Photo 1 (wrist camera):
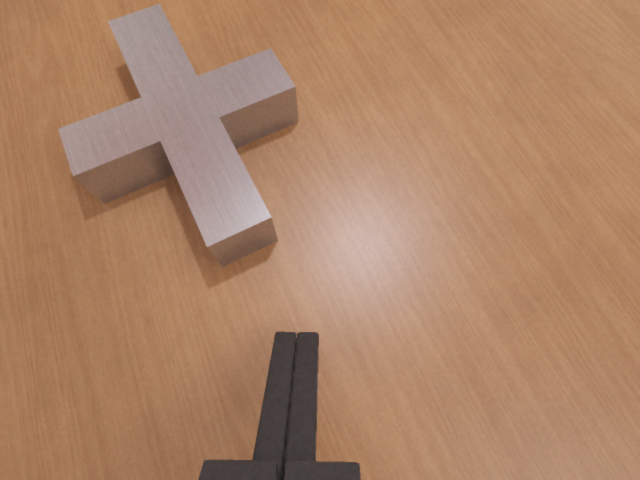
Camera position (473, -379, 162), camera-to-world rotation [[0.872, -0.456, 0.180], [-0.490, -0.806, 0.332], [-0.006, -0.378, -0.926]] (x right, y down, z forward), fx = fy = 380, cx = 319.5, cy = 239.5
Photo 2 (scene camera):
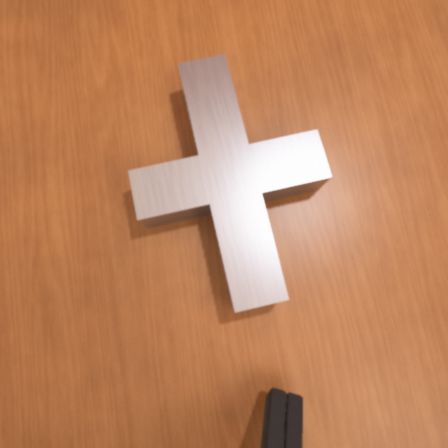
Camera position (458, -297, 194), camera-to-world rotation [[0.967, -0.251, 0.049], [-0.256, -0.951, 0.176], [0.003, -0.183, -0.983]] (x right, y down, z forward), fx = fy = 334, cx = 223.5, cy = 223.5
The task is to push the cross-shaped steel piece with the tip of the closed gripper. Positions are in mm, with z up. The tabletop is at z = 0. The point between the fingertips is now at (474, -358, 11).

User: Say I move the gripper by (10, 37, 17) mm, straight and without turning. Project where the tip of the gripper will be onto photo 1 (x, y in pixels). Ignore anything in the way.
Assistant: (272, 237)

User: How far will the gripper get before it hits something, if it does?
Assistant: All the way
